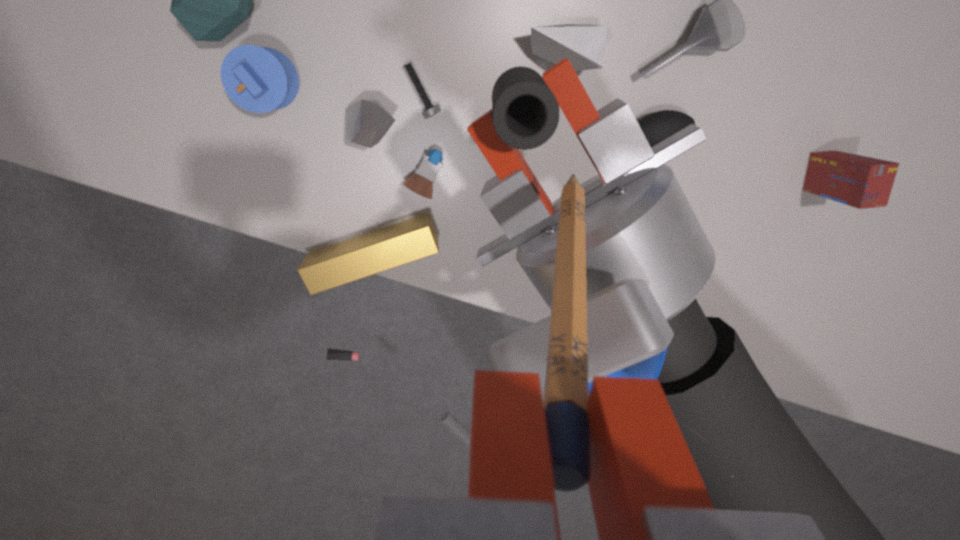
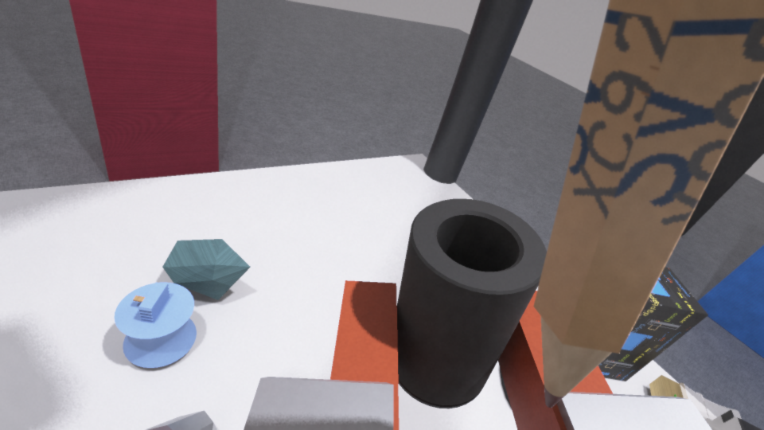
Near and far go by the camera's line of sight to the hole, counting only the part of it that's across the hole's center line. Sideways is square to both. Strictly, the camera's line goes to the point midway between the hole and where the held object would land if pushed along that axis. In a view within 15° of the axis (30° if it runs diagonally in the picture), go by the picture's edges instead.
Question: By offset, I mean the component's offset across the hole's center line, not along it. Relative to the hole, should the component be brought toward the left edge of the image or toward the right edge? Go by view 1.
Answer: It should be brought toward the left edge.
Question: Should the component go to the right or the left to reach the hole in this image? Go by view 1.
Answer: The left
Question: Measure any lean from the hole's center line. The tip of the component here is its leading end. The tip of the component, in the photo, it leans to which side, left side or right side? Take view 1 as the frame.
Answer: right
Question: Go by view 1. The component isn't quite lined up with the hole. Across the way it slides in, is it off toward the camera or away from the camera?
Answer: away
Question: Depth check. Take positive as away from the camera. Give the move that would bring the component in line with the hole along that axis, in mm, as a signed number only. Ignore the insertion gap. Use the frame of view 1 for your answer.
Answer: -28.8
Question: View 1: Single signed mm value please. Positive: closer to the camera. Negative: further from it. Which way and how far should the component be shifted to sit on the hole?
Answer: 28.8
